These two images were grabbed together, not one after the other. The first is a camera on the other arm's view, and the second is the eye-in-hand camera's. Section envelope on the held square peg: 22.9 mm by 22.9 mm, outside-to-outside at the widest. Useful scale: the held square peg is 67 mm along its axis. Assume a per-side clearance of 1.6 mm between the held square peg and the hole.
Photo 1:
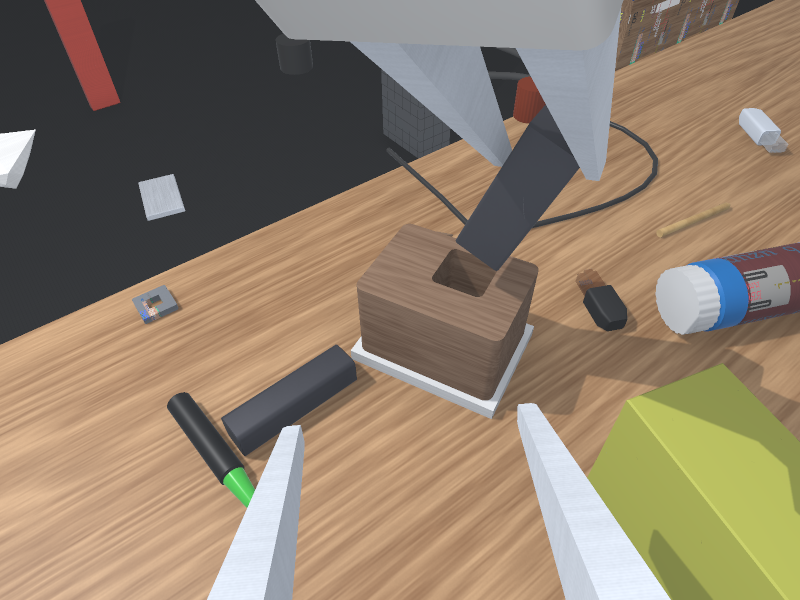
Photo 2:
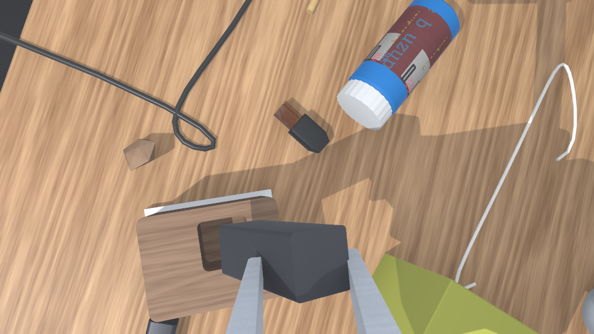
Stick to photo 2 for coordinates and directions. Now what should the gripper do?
Swing the held square peg's back end 20.6° to the left, pivoting on its tip. Twist it 3.6° anticlockwise, as seen from its back end. Move the held square peg 8.3 mm to the left and 1.2 mm toward the bottom of the picture. Then push it straight in.
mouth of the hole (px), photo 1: (465, 272)
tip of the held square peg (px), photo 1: (487, 241)
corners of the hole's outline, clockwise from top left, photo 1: (452, 247), (501, 264), (480, 298), (429, 280)
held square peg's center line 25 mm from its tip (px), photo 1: (512, 205)
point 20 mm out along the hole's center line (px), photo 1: (469, 240)
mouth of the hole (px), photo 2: (225, 243)
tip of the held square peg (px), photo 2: (242, 246)
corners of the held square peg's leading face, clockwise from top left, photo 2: (218, 225), (262, 219), (266, 265), (222, 274)
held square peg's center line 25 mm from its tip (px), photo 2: (266, 251)
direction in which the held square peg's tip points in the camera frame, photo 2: [-0.51, 0.07, 0.86]
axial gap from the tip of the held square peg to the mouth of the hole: 22.7 mm
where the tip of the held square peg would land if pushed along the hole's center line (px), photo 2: (240, 240)
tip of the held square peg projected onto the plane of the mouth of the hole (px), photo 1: (482, 277)
